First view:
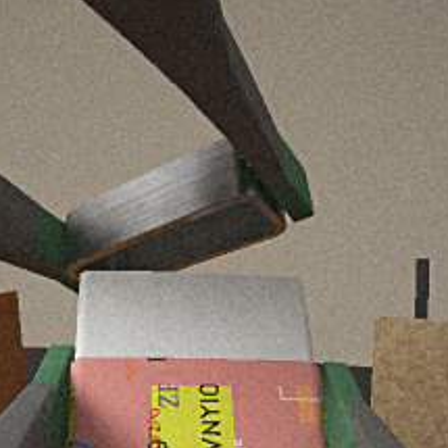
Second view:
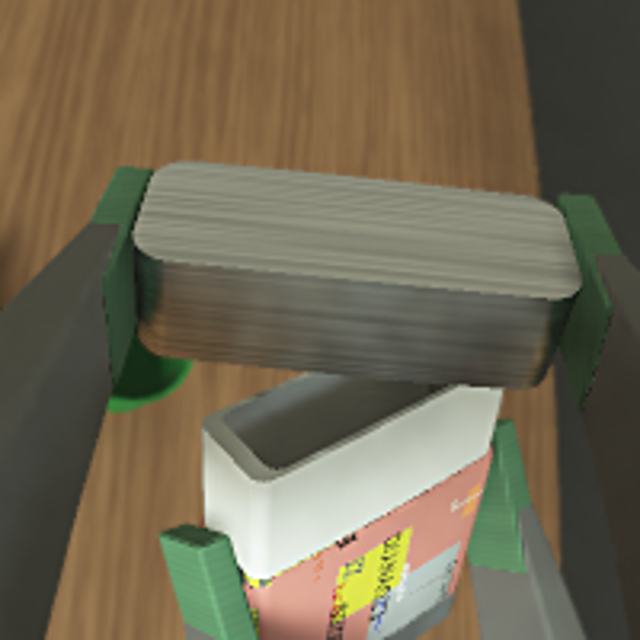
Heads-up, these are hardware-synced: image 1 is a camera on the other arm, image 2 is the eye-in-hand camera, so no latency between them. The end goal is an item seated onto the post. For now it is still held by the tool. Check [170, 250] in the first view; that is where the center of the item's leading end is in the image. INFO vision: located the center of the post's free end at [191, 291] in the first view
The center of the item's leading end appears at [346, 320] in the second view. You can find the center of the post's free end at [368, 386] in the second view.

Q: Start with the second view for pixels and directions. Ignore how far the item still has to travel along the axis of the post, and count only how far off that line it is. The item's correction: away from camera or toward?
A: Away from the camera.
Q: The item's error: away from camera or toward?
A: Toward the camera.
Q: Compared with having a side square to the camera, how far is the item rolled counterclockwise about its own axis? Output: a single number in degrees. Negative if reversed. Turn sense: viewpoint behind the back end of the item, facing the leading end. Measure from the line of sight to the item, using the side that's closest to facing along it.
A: +6
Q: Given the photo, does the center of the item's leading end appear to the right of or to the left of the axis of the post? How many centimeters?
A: left, 0.40 cm
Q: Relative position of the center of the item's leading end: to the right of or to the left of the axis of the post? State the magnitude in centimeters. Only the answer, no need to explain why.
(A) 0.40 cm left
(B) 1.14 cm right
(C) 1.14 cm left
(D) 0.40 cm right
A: A
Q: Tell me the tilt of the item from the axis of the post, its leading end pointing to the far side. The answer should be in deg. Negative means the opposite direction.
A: +7
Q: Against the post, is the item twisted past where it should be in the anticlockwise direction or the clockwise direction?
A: clockwise
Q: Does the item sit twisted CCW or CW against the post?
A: It sits twisted 39° CW.
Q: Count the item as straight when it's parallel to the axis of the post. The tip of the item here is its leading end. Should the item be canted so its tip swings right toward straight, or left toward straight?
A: Right
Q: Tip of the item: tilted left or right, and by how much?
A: Left by 3°
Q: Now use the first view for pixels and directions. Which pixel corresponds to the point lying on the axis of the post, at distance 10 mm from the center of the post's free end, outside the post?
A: [189, 255]
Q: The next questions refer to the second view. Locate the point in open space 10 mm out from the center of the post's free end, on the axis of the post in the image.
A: [374, 331]
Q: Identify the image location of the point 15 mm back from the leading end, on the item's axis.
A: [360, 232]
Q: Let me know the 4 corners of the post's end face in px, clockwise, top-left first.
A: [195, 419], [450, 308], [517, 354], [258, 487]
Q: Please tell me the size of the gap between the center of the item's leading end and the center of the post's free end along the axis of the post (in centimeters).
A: 1.26 cm
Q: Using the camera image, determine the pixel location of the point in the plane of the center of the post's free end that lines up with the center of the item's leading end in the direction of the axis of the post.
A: [339, 391]
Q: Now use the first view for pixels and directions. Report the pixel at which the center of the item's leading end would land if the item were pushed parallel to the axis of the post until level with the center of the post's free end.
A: [172, 294]
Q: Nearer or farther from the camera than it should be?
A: farther
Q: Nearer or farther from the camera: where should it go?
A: nearer
